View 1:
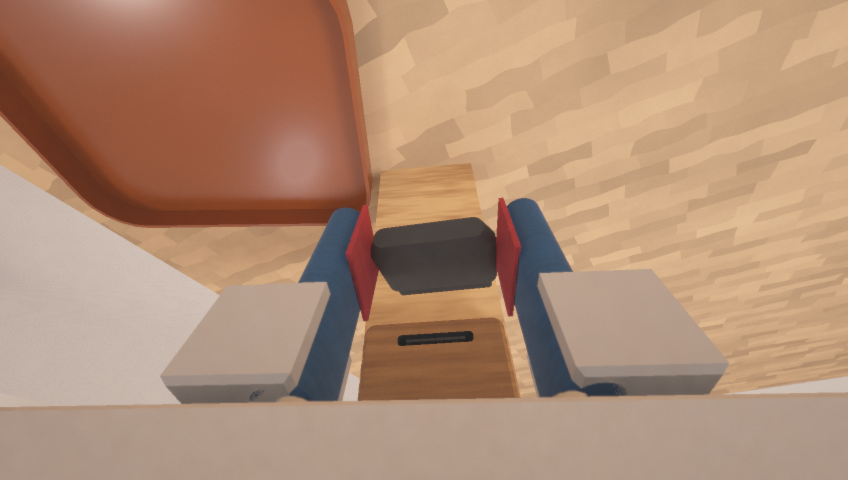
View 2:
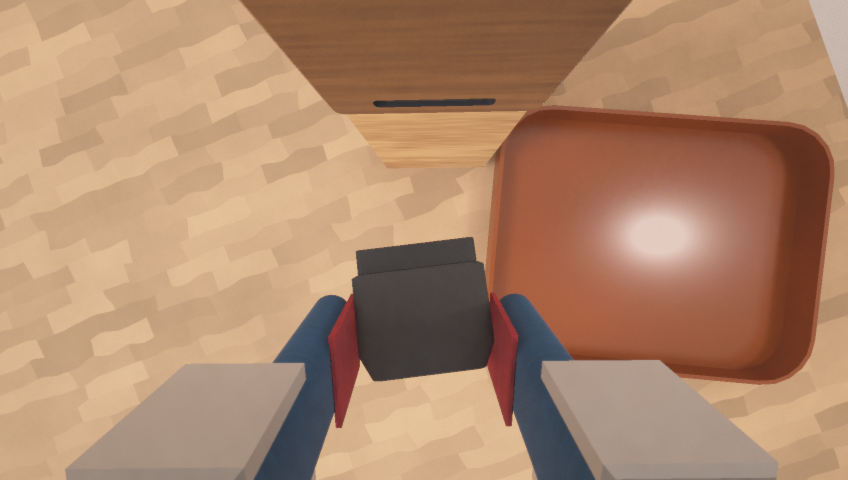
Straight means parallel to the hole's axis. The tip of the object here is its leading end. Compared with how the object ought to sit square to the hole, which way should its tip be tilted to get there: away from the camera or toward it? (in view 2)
Toward it
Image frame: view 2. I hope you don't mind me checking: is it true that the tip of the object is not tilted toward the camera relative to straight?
Yes
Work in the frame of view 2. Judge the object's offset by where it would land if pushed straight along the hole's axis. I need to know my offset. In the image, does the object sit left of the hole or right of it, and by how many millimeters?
Left of it, 5.4 mm
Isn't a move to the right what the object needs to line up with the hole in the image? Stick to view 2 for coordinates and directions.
Yes
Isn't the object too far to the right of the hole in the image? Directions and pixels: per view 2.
No
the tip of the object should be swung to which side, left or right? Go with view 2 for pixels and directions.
right
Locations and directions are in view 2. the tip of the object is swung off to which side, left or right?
left
